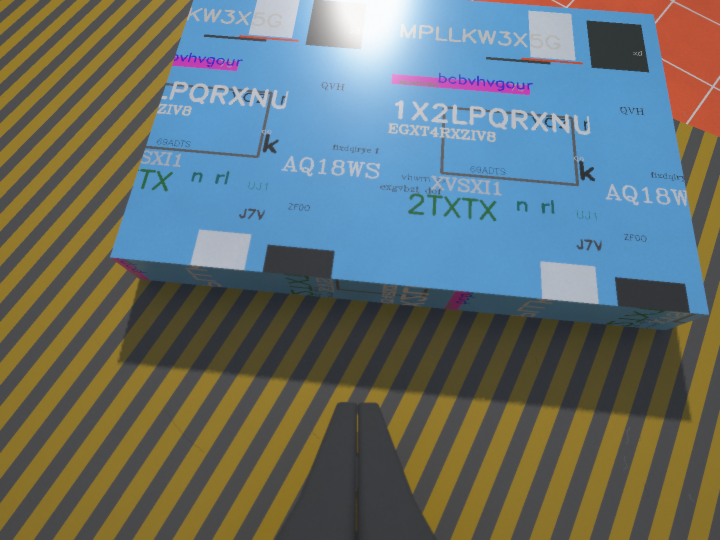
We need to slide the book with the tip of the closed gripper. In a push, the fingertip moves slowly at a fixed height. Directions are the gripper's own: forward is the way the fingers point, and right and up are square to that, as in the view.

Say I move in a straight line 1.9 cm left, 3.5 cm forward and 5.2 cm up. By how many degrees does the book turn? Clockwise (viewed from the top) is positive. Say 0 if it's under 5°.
12
